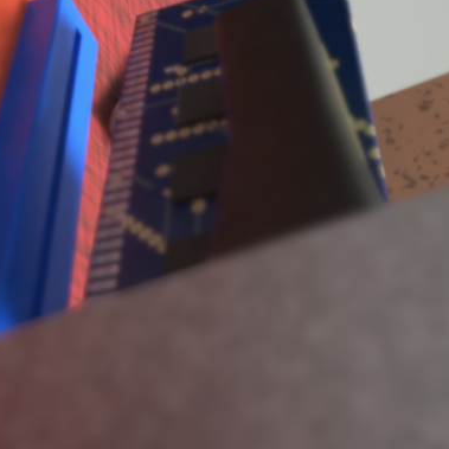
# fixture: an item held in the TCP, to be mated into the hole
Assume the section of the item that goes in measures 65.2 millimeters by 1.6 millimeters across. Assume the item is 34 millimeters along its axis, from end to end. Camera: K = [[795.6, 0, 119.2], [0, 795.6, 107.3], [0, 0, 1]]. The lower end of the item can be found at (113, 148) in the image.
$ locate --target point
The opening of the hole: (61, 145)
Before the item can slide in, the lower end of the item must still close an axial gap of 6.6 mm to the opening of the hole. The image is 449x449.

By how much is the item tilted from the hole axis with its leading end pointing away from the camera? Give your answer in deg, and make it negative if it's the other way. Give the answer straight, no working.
3
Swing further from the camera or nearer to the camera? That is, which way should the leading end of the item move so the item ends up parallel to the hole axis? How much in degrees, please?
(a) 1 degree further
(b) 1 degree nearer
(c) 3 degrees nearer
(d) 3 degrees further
c
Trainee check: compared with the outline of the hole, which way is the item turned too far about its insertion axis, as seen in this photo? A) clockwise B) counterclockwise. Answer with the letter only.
B
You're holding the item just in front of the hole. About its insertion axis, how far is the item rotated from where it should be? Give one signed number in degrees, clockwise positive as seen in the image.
-2°
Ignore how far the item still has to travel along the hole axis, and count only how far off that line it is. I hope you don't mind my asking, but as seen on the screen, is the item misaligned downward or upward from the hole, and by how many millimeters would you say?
Downward, 3 mm
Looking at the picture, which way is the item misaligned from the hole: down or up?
Down
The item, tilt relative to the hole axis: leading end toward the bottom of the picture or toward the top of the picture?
Up
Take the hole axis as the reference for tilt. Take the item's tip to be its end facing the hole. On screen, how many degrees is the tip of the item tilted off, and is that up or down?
7°, up
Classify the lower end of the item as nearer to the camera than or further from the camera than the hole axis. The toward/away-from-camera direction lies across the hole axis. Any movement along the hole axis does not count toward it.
Further
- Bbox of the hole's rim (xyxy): [28, 27, 81, 336]
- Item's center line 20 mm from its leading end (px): (254, 113)
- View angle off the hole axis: 69 degrees
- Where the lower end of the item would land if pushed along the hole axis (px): (71, 164)
